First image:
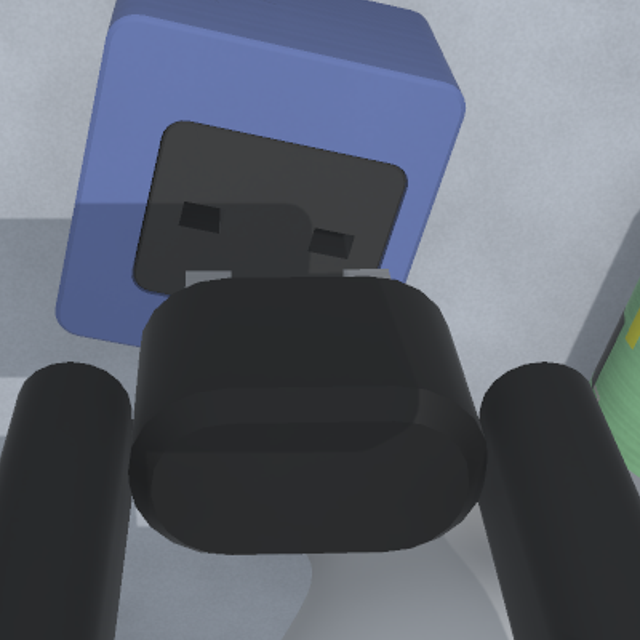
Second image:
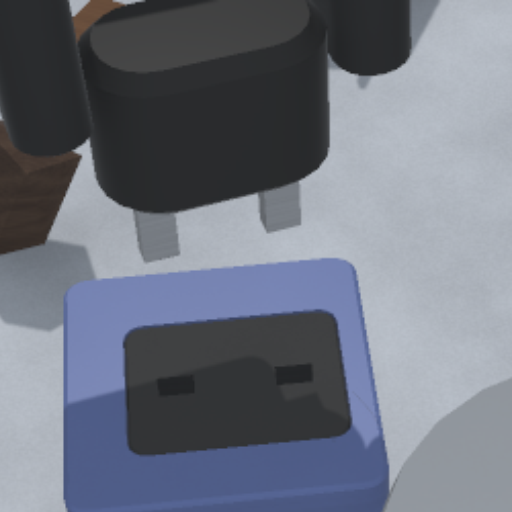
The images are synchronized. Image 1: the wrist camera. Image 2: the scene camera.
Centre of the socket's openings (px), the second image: [235, 380]
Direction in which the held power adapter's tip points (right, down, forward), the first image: [-0.02, -0.48, 0.88]
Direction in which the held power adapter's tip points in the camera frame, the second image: [0.01, 0.63, 0.77]
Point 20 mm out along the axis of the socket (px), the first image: [271, 294]
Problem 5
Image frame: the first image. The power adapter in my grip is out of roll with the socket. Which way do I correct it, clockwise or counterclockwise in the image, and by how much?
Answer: Clockwise, by 13.3°.
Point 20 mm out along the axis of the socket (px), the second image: [226, 302]
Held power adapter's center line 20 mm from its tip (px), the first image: [296, 362]
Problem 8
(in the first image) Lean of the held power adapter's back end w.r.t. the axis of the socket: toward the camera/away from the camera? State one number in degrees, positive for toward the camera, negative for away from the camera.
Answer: 0.0
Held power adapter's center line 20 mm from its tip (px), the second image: [212, 147]
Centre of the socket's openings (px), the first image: [267, 230]
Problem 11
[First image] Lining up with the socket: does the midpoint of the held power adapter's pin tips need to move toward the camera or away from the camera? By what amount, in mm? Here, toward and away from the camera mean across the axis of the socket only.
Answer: Away, 7.1 mm
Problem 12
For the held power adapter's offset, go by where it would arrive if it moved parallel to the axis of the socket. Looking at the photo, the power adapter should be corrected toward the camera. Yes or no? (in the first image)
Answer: No
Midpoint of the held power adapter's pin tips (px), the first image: [286, 280]
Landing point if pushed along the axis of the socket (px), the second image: [233, 350]
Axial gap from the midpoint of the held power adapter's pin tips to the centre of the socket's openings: 28.0 mm
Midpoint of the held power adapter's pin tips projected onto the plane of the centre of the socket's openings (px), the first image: [279, 191]
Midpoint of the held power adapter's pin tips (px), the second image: [220, 238]
